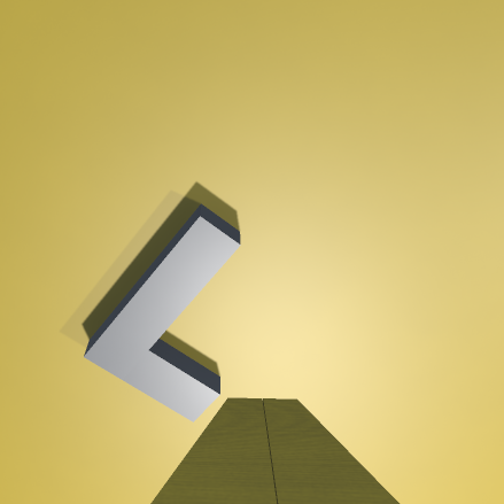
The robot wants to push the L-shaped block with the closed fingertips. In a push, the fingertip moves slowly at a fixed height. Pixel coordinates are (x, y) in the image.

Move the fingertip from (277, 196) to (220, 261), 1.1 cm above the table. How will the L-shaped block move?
It slides along with almost no turn.
